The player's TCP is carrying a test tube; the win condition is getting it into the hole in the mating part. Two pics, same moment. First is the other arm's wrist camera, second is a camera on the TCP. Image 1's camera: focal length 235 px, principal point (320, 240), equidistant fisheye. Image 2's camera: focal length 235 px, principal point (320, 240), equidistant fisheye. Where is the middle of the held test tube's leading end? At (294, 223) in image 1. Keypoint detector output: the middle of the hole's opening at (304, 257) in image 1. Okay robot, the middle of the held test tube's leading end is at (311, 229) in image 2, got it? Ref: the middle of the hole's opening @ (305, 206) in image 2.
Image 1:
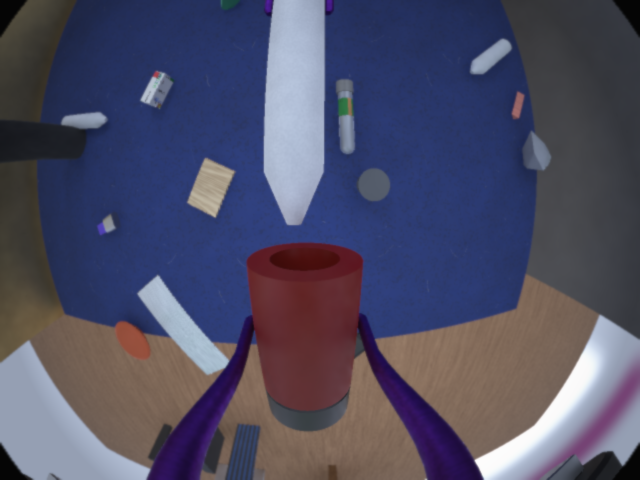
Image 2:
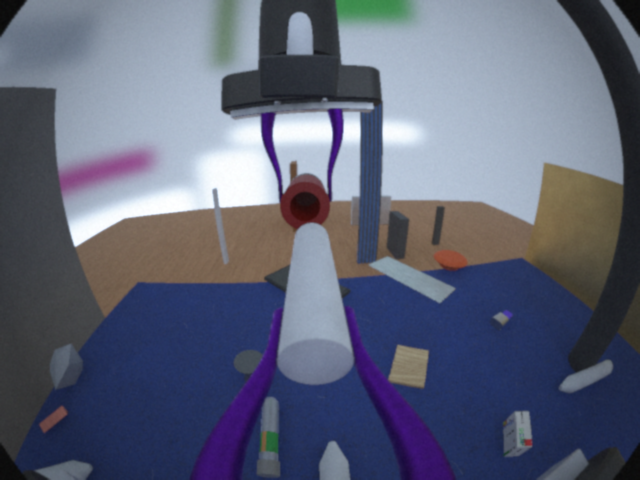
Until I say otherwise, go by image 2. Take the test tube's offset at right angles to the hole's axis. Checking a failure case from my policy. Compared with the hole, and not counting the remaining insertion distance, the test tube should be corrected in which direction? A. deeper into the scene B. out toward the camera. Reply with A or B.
B
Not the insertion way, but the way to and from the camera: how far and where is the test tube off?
14 mm too far from the camera
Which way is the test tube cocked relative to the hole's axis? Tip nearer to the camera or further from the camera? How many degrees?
0°
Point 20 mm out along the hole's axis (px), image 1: (304, 188)
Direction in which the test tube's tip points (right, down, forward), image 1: [-0.01, 0.97, 0.25]
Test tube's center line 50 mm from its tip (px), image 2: (312, 264)
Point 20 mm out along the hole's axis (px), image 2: (304, 214)
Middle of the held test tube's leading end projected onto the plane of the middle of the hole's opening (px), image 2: (311, 225)
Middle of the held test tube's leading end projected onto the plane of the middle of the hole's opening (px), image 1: (294, 245)
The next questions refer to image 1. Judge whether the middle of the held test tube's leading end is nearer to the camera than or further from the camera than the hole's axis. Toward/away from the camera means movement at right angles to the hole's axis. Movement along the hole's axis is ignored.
Further
